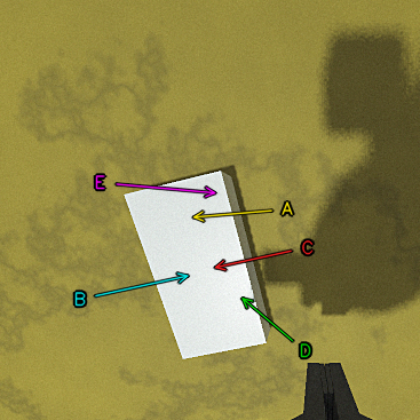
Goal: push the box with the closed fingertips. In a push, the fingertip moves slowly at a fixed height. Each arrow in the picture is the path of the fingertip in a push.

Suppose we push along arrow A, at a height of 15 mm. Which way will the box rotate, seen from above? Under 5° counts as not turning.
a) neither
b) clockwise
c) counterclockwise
c
